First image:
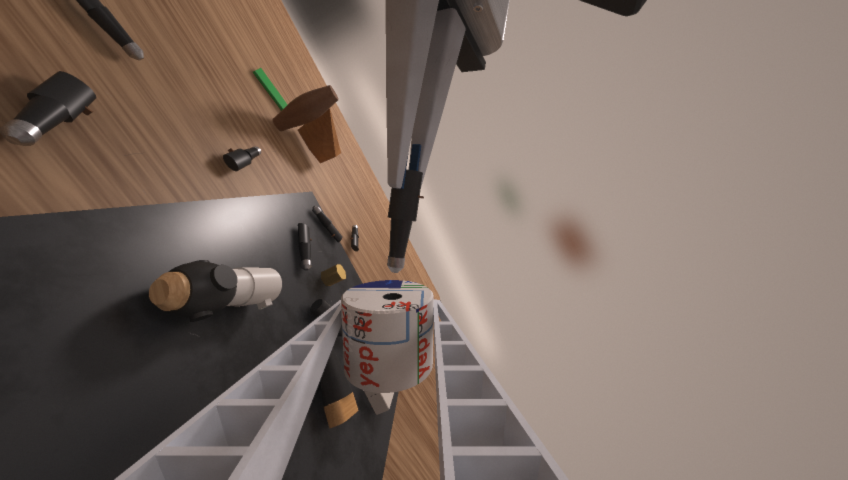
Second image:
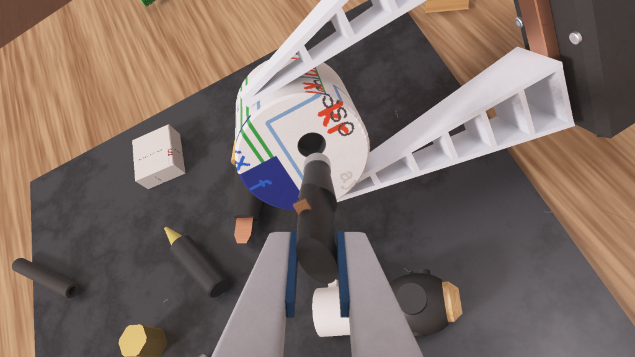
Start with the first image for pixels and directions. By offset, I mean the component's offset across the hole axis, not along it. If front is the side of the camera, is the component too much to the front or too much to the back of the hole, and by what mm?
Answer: Too much to the front, 0.9 mm.
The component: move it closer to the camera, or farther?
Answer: Farther
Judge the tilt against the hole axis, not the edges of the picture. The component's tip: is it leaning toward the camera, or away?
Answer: toward
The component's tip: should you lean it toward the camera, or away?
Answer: away
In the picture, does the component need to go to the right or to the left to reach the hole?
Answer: It needs to go to the left.
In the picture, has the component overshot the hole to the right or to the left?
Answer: It has overshot to the right.
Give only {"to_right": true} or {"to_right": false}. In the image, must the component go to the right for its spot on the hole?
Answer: {"to_right": false}
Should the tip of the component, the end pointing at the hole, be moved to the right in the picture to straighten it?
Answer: Yes
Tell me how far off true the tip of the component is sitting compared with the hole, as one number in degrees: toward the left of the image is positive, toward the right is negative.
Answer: 8°
